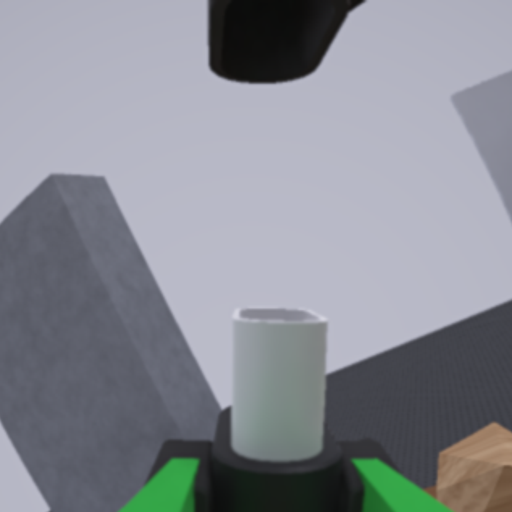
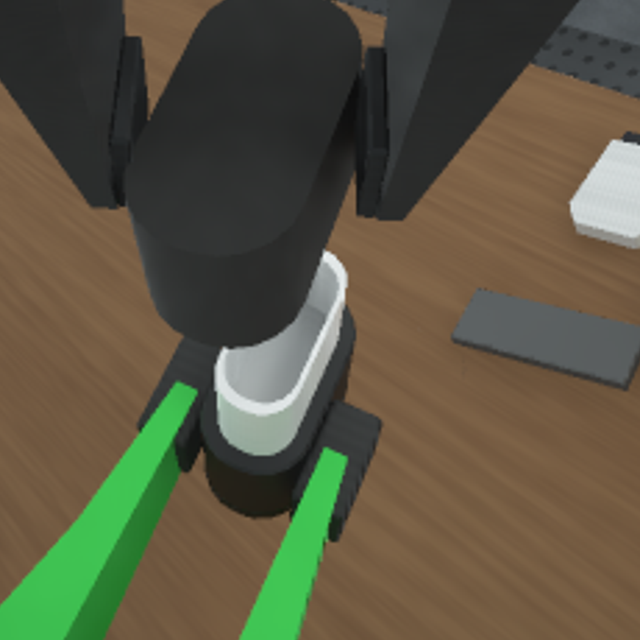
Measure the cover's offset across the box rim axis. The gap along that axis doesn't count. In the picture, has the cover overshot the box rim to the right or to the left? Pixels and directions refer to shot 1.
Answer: It has overshot to the left.

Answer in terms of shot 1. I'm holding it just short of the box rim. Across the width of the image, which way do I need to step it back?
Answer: To the right.

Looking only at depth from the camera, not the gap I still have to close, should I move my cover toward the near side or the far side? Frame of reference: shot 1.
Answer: Toward the far side.

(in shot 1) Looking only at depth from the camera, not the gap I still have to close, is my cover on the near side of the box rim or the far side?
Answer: It's on the near side.

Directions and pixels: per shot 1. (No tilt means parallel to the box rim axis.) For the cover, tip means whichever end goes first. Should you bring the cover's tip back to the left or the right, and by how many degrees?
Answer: The left, 3°
